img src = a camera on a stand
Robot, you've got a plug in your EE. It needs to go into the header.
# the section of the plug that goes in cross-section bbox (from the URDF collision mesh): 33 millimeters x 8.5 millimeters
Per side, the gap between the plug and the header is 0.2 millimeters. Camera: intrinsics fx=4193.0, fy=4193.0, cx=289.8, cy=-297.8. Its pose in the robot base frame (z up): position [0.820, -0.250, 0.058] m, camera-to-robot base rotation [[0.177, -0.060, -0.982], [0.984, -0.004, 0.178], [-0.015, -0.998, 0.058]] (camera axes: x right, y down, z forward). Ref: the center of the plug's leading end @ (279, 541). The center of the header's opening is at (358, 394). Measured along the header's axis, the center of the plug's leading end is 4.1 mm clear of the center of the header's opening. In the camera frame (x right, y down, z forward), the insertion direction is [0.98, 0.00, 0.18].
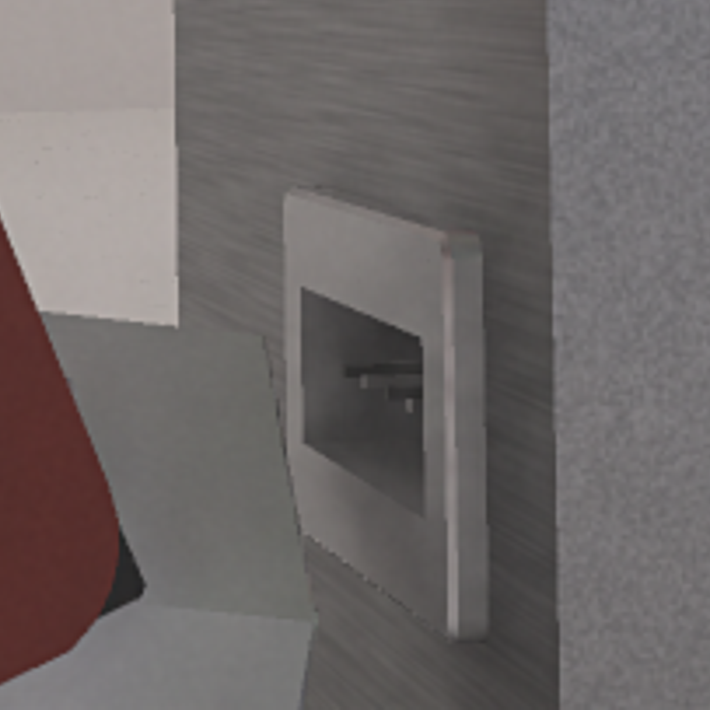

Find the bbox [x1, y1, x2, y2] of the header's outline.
[300, 285, 425, 520]
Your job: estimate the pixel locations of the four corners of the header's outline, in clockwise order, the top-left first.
(300, 285), (422, 337), (425, 520), (302, 442)
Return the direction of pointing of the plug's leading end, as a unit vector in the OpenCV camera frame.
[0.98, 0.13, 0.12]
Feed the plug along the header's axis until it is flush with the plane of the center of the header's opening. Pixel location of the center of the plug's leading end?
(355, 538)
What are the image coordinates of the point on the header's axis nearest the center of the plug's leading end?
(281, 396)
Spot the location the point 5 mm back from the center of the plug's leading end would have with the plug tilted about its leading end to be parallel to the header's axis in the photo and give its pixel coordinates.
(185, 545)
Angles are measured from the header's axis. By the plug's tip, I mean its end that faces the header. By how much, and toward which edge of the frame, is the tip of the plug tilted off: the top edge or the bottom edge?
8° toward the bottom edge
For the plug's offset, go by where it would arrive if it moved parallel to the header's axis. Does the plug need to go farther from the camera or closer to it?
Closer to the camera, by 2 mm.
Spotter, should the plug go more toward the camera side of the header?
Yes
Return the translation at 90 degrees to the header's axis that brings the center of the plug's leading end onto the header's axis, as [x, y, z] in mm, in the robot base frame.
[1.2, 0.0, 7.7]
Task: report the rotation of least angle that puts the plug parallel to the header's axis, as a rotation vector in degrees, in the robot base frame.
[8, 0, 3]
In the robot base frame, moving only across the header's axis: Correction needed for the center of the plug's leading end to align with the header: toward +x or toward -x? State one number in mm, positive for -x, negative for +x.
-1
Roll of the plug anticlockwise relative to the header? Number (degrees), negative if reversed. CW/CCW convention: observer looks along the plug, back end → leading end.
-20
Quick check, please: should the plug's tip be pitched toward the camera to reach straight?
No
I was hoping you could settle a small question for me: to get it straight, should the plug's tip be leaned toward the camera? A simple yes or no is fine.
No
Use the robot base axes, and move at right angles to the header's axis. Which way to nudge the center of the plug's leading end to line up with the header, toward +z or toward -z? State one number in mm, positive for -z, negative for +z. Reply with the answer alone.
-8
